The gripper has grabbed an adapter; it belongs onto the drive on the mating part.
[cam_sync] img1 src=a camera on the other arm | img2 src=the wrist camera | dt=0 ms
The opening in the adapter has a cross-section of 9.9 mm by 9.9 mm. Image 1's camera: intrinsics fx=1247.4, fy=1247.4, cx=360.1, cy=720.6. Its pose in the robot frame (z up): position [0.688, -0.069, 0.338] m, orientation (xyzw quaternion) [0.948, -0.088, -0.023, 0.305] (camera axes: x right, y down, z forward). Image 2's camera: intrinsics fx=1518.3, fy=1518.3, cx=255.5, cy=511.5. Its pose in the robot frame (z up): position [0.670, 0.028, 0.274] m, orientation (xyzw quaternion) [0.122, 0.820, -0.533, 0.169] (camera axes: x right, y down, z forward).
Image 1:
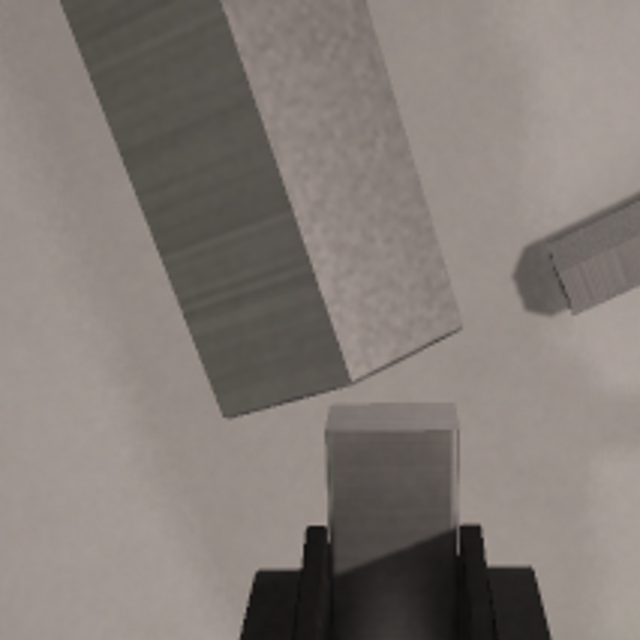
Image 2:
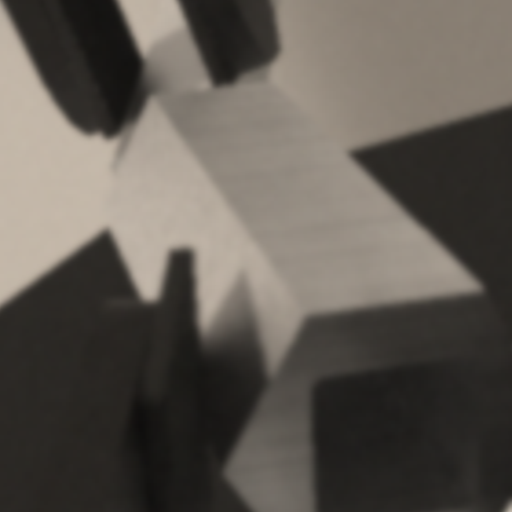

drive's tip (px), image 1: [392, 416]
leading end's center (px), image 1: [336, 366]
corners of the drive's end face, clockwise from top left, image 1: [330, 404], [454, 401], [461, 429], [324, 432]
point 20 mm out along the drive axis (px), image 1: [389, 110]
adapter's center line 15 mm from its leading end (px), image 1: [260, 148]
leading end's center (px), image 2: [218, 191]
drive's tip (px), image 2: [181, 191]
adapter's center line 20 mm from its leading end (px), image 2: [275, 272]
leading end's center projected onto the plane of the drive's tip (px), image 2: [221, 173]
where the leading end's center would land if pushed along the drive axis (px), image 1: [338, 417]
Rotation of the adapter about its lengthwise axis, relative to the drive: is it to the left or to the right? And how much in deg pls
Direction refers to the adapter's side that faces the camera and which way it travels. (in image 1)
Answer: 21.1° left
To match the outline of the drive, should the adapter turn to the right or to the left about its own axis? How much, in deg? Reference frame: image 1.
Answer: 21.1° right
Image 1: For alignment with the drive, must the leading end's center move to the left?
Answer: no
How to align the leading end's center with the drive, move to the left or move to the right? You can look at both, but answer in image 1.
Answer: right
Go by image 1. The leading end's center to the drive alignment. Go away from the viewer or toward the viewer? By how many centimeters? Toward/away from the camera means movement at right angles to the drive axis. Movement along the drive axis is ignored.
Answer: 0.0 cm
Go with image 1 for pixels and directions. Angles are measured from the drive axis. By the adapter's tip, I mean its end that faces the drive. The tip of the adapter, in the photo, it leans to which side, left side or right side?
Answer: right
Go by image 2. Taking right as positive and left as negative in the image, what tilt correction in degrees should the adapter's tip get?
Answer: 14.5°
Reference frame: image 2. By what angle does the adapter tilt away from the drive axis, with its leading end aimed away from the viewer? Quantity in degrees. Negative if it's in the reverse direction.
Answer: 10.8
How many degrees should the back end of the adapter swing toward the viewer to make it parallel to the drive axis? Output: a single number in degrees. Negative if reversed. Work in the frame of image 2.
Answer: -10.8
